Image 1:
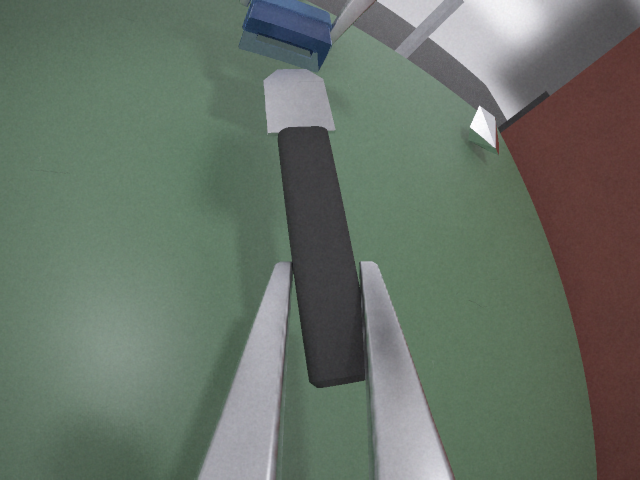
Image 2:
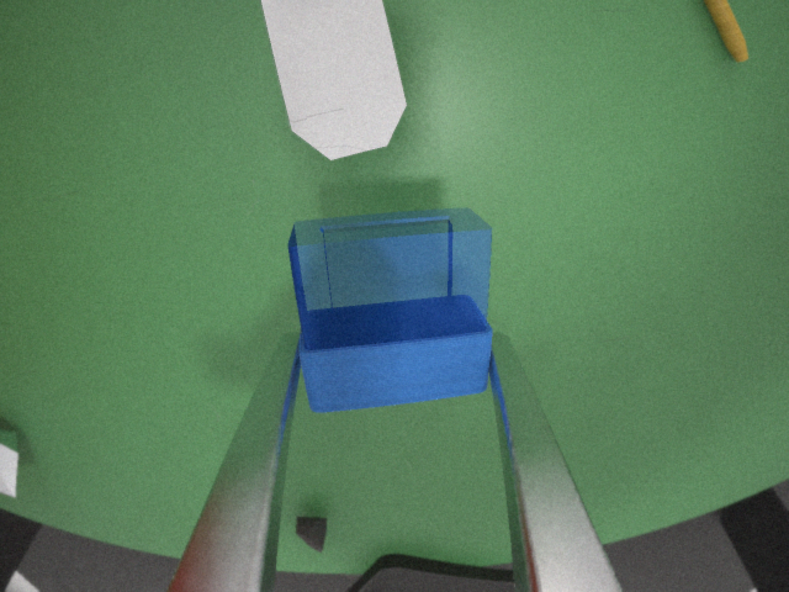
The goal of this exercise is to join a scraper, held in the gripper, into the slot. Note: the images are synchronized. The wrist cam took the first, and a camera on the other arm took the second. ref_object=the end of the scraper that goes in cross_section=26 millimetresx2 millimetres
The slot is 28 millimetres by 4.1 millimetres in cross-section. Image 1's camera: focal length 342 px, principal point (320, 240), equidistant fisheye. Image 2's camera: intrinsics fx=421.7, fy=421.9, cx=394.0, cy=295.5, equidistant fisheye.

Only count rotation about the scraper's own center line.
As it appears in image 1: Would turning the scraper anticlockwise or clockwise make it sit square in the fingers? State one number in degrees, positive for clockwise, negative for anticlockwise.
-8
